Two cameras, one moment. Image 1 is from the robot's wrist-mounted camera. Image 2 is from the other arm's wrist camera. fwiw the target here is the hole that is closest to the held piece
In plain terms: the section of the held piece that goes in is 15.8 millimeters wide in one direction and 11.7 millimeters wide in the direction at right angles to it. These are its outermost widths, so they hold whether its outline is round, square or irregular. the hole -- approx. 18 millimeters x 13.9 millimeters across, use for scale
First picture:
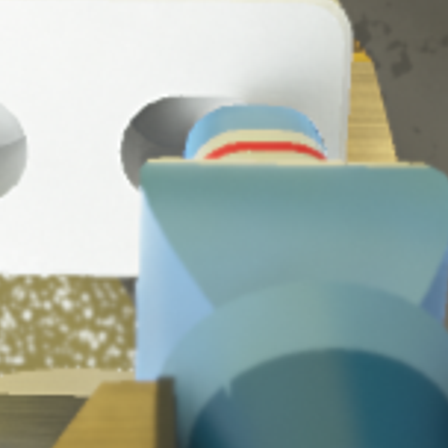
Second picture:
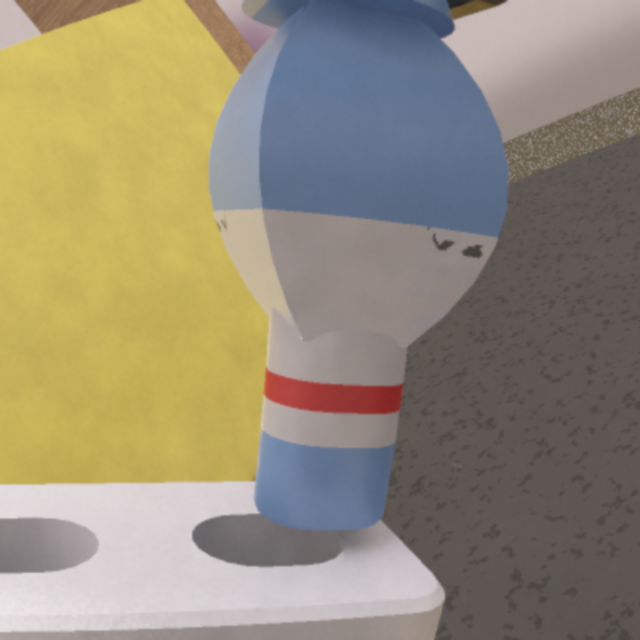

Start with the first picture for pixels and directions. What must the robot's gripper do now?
Move the held piece 6.3 mm to the left. Then slide it straight in.
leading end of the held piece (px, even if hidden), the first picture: (254, 152)
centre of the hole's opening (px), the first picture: (198, 152)
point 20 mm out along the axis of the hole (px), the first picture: (203, 220)
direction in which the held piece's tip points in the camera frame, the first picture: [-0.04, -0.28, 0.96]
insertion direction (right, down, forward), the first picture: [-0.02, -0.29, 0.96]
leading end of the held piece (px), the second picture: (318, 510)
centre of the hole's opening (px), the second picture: (268, 538)
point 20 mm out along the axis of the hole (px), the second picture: (285, 366)
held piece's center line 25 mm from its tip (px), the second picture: (342, 294)
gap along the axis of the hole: 2.8 mm
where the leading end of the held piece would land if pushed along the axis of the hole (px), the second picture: (315, 532)
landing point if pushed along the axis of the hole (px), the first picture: (252, 143)

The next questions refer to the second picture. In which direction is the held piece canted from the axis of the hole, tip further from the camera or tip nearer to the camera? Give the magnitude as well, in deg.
1° nearer
